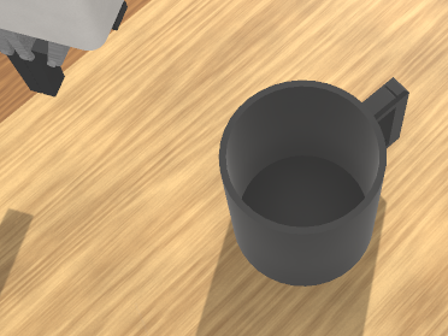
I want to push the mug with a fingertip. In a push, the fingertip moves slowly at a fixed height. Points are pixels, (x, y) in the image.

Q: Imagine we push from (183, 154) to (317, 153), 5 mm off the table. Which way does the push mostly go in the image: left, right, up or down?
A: right

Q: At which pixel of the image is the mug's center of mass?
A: (311, 186)

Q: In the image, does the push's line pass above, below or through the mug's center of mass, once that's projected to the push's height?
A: Above it

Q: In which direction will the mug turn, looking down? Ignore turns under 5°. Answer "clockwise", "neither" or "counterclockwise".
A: clockwise
